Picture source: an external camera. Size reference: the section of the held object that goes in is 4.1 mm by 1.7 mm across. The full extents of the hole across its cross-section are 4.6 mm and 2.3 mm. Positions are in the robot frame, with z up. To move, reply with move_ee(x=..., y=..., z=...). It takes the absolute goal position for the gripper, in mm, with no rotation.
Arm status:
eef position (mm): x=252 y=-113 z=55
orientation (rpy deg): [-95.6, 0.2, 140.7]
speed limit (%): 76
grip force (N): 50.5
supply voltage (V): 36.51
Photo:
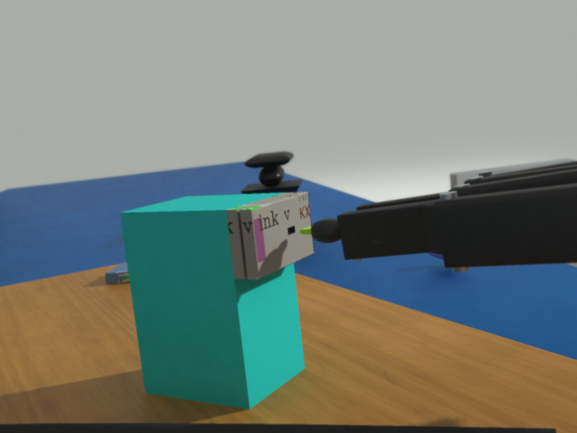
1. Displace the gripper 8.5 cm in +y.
move_ee(x=252, y=-28, z=55)
